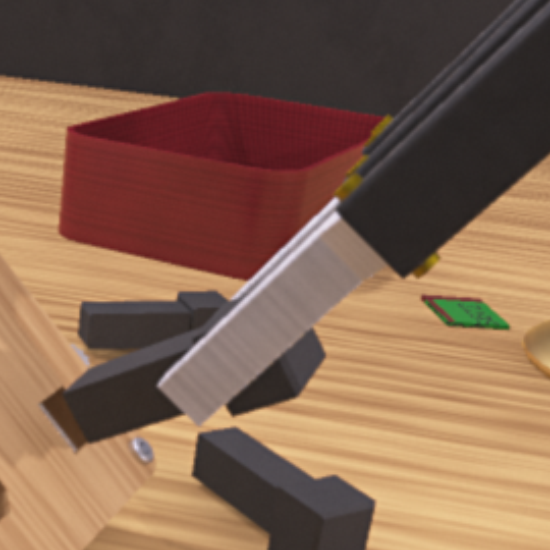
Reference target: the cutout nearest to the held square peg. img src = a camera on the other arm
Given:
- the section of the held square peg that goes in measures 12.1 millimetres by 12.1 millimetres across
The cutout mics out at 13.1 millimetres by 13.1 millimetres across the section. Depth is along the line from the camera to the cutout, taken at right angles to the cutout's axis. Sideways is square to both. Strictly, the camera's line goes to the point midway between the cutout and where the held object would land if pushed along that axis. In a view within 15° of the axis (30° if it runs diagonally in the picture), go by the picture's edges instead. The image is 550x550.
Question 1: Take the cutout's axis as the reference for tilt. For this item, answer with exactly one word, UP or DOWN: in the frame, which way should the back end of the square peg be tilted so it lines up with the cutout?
UP
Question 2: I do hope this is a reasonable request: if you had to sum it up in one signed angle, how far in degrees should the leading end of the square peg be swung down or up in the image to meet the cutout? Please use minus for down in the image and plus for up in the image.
-15°
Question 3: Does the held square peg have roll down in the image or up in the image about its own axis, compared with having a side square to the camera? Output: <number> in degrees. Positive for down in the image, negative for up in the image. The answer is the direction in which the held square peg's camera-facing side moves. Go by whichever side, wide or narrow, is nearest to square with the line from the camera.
16
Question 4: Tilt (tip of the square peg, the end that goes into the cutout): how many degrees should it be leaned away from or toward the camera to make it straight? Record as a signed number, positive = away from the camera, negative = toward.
-7°
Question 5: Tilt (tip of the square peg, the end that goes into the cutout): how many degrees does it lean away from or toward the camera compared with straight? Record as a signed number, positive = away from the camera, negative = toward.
7°
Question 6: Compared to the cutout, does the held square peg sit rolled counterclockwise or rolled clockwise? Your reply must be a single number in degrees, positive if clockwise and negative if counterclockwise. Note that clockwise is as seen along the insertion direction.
-5
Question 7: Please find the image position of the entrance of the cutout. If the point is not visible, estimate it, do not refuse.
[69, 419]
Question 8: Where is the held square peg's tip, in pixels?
[85, 407]
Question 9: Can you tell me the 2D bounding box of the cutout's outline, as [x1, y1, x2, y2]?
[36, 385, 100, 455]
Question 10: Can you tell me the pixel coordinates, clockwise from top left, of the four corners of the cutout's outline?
[36, 405], [62, 385], [100, 433], [75, 455]
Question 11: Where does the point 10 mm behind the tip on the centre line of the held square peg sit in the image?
[123, 394]
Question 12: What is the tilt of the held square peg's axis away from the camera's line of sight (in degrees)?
54
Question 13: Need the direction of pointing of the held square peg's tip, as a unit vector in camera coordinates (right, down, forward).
[-0.76, 0.24, 0.61]
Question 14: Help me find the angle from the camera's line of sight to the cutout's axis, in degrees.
58
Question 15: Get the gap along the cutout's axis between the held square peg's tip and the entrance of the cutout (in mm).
6.1
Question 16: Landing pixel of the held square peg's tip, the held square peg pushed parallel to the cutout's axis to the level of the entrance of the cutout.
[66, 422]
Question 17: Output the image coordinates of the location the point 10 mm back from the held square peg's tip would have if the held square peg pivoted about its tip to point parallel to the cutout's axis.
[119, 381]
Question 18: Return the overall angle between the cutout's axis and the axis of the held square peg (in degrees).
16
